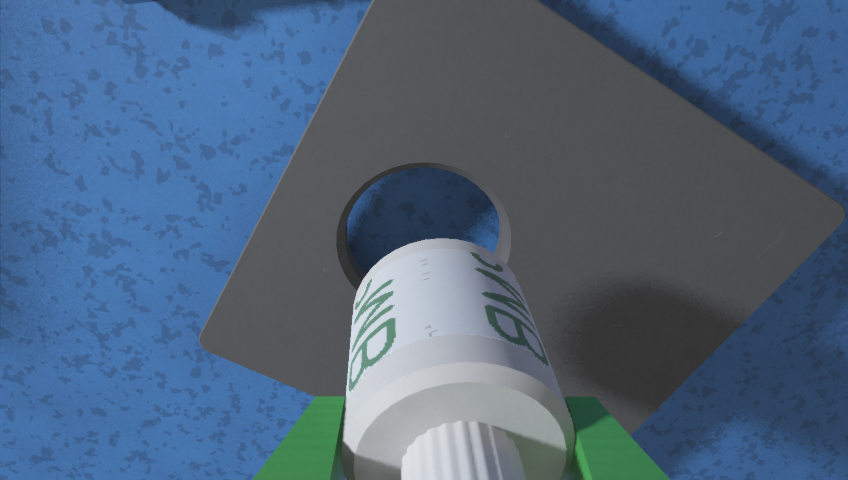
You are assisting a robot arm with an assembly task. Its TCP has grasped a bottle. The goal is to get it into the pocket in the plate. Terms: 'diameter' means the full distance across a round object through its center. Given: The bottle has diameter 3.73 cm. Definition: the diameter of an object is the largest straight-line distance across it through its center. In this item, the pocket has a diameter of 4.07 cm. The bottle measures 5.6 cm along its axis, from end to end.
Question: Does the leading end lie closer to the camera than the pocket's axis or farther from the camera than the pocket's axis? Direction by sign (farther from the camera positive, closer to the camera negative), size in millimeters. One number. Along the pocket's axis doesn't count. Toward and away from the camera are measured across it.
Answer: 3.3

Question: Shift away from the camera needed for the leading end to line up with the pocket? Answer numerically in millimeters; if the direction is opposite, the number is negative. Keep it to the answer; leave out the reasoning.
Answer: -3.3

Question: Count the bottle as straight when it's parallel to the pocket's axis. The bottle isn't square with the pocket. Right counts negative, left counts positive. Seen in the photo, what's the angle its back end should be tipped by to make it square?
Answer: 2°

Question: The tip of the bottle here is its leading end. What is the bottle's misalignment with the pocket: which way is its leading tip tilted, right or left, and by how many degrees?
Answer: Left, 2 degrees

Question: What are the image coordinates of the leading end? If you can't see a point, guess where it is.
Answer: (438, 309)

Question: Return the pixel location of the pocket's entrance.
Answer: (424, 245)

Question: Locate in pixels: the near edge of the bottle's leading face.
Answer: (434, 243)

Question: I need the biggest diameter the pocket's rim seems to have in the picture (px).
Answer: 159

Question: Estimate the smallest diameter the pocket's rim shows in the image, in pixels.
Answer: 140

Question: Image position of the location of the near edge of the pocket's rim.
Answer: (419, 170)

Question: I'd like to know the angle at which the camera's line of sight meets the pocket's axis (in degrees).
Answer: 28

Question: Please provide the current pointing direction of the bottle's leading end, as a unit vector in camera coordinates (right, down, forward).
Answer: [-0.06, -0.45, 0.89]

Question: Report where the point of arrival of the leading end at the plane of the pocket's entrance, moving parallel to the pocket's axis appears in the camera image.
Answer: (433, 256)

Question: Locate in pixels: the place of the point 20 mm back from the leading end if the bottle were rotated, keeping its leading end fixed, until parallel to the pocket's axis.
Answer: (442, 367)

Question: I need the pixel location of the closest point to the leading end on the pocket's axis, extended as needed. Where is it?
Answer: (426, 297)

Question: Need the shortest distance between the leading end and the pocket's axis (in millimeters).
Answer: 4.1
